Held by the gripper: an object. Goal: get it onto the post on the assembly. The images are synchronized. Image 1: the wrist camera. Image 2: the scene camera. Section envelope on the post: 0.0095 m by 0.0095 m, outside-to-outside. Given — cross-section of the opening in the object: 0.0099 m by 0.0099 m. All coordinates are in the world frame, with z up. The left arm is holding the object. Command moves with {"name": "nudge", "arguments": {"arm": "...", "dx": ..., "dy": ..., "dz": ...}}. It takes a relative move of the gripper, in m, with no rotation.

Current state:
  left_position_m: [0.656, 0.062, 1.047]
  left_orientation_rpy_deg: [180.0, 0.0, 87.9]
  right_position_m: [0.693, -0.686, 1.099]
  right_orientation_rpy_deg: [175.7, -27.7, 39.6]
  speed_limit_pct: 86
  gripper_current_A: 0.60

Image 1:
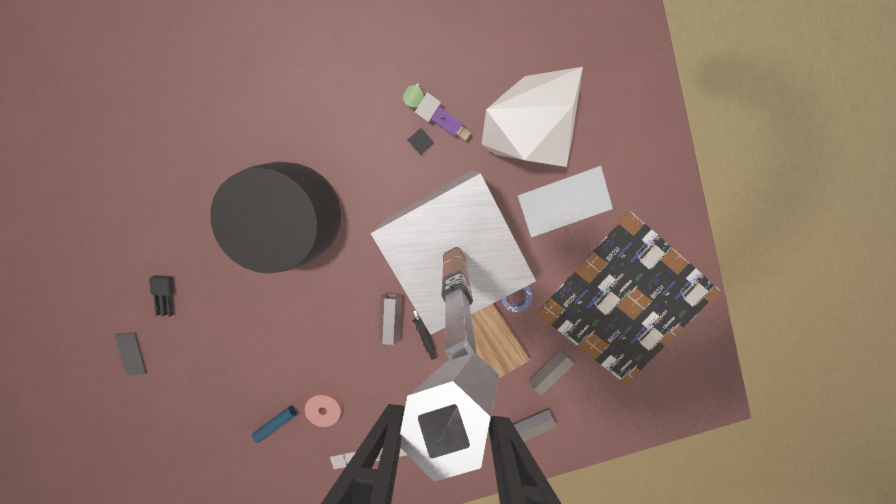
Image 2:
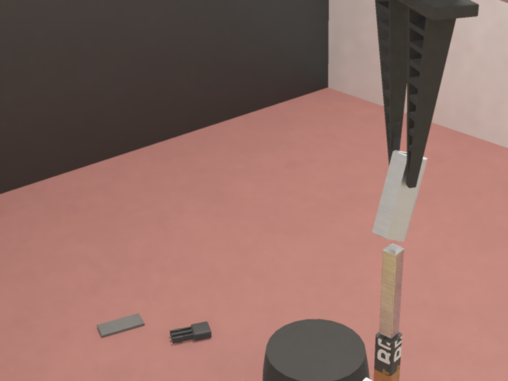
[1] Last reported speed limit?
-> 86%
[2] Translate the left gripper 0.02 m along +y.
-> {"name": "nudge", "arguments": {"arm": "left", "dx": 0.000, "dy": 0.020, "dz": 0.000}}
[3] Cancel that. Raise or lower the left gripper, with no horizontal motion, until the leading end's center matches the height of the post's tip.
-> {"name": "nudge", "arguments": {"arm": "left", "dx": 0.000, "dy": 0.000, "dz": -0.010}}
